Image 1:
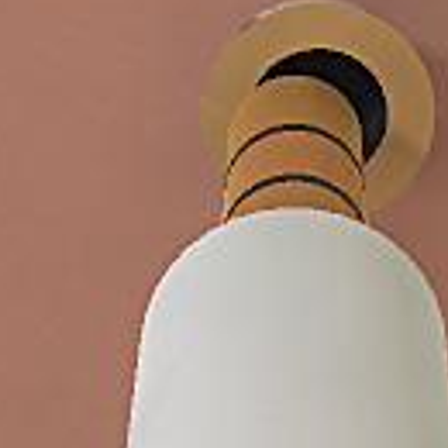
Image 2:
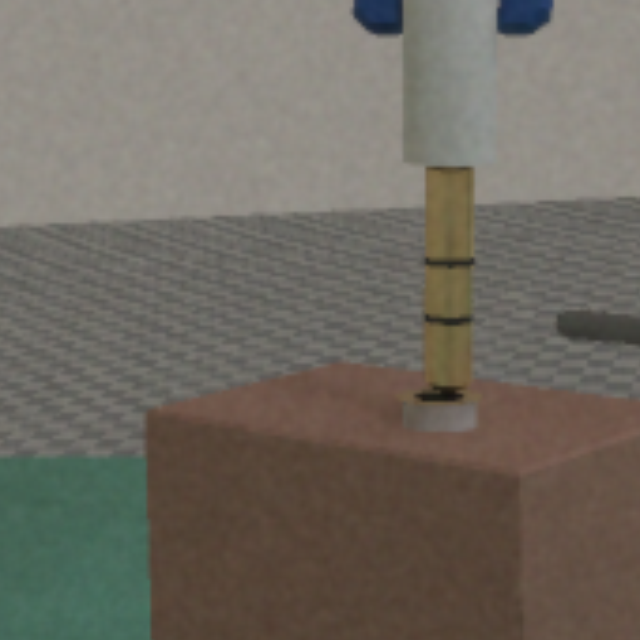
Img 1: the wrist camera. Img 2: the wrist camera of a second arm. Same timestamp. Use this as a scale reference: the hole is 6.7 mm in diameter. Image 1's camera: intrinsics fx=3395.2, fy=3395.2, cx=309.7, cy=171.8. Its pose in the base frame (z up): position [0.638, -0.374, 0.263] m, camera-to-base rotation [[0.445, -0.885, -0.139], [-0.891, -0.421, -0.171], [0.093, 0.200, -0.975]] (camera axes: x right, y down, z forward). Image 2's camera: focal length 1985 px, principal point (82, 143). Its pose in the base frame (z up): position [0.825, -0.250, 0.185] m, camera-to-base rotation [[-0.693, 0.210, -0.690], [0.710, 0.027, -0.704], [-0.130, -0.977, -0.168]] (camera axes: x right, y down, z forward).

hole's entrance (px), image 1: (318, 115)
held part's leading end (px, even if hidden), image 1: (294, 133)
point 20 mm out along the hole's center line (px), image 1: (333, 257)
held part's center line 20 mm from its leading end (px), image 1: (294, 270)
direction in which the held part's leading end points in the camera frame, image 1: [0.00, -0.30, 0.95]
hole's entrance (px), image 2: (439, 397)
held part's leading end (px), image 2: (448, 387)
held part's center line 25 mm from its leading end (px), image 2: (449, 199)
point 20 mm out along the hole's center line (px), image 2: (436, 246)
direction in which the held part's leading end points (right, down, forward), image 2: [0.01, 0.99, 0.10]
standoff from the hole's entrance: 1 mm
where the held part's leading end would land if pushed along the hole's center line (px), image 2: (448, 396)
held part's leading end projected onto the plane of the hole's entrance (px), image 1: (294, 126)

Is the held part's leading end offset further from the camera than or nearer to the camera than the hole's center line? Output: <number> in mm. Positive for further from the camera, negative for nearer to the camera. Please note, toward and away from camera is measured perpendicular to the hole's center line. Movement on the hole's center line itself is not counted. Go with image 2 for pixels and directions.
0

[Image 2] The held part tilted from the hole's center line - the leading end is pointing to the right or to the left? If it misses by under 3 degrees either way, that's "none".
none

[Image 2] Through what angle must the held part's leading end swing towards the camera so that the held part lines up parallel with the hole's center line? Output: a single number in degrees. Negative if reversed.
+1

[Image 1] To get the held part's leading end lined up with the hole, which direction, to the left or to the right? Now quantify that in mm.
1 mm right

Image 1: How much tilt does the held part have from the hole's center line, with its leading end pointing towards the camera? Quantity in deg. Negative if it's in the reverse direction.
-1
